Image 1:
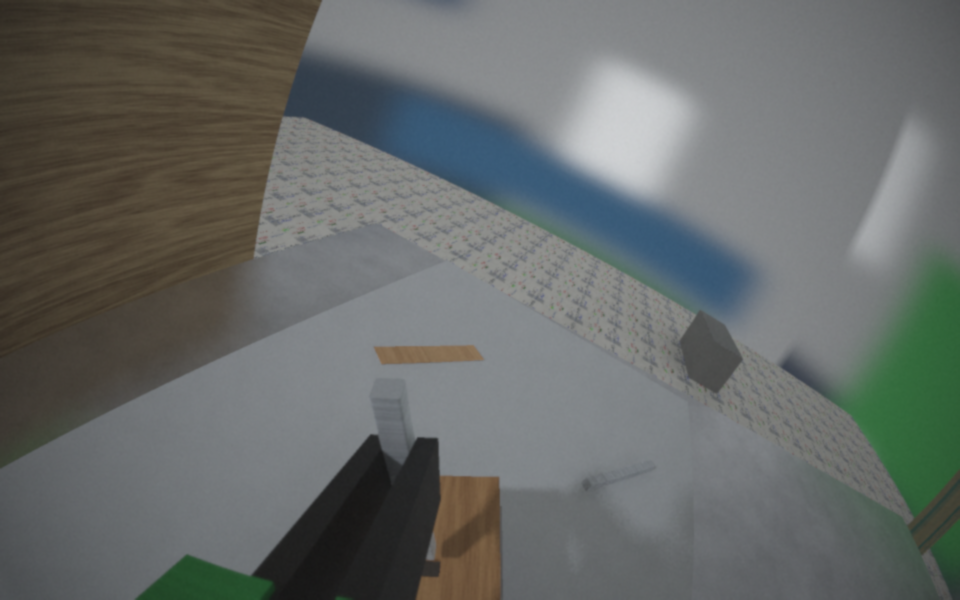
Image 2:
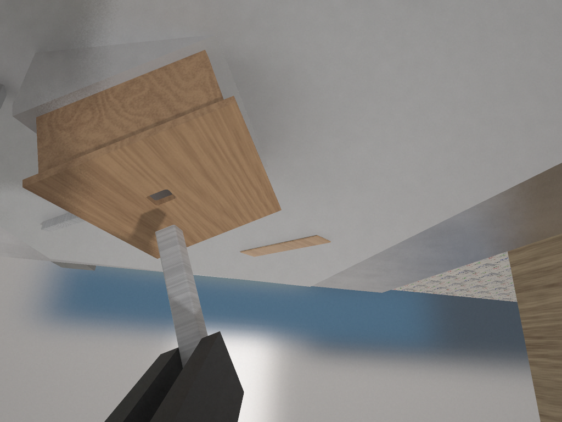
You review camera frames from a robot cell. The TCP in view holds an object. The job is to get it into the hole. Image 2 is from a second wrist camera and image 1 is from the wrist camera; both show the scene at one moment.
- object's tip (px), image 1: (425, 550)
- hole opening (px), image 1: (429, 567)
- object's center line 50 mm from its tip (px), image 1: (404, 468)
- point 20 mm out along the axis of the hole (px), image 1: (423, 544)
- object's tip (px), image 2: (169, 231)
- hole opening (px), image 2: (161, 198)
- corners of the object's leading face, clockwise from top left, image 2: (154, 232), (174, 224), (183, 231), (164, 238)
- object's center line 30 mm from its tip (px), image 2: (187, 313)
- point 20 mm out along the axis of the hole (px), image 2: (172, 246)
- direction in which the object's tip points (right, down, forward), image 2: [-0.33, -0.85, 0.42]
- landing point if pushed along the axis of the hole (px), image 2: (161, 198)
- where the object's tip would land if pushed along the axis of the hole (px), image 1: (429, 566)

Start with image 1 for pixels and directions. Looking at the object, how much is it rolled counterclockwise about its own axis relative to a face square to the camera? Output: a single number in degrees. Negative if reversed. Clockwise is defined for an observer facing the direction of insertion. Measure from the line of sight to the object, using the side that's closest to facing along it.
-19

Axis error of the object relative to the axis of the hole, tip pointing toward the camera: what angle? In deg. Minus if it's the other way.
0

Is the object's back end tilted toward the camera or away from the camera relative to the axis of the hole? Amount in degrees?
0 deg

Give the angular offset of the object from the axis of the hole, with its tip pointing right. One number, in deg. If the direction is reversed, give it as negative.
0
